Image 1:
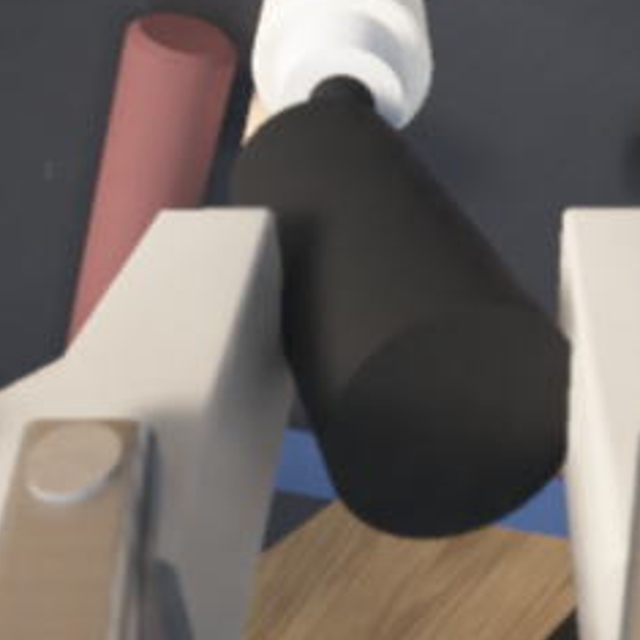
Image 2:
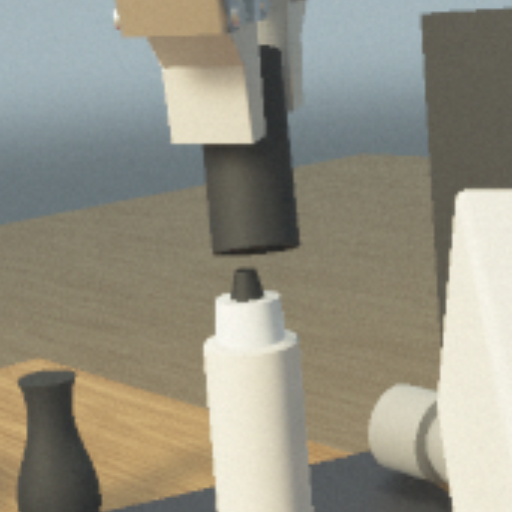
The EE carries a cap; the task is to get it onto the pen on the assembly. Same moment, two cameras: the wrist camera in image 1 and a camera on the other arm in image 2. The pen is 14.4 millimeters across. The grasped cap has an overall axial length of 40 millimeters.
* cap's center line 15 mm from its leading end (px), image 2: (249, 177)
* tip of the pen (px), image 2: (245, 269)
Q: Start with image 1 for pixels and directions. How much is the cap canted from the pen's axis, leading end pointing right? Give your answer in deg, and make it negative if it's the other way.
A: -14
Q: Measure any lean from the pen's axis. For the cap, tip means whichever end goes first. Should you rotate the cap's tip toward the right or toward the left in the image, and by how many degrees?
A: Toward the right, 14°
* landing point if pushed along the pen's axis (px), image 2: (258, 271)
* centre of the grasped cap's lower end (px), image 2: (256, 251)
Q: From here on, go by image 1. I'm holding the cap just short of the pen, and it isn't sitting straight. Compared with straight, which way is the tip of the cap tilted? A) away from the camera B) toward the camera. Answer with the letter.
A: A
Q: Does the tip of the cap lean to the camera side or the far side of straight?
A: It leans to the far side, by 8°.
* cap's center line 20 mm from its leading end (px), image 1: (377, 279)
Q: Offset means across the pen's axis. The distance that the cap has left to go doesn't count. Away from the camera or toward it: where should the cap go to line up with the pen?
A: Toward it
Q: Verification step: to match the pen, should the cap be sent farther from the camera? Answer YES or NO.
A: NO
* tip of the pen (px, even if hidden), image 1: (340, 131)
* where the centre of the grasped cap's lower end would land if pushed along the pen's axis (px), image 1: (323, 162)
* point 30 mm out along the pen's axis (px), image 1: (334, 320)
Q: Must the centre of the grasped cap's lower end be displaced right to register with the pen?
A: yes
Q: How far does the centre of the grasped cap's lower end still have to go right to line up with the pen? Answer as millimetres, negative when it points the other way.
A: 1.6
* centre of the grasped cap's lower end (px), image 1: (322, 184)
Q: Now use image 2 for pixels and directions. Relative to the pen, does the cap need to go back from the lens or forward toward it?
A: Back from the lens, 3.0 mm.
